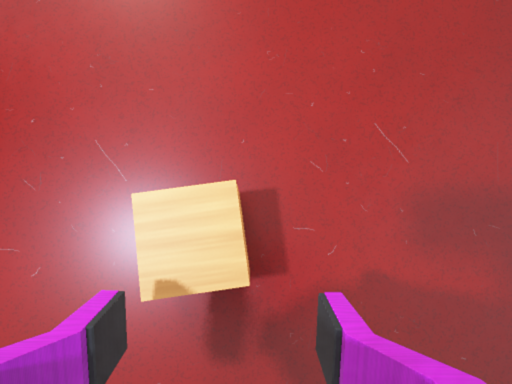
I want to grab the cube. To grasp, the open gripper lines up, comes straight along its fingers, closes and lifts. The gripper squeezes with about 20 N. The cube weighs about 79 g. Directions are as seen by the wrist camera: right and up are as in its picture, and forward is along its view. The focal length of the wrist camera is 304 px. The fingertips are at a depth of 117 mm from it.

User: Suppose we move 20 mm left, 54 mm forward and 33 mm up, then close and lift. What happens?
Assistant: It's held firmly, and lifts cleanly.
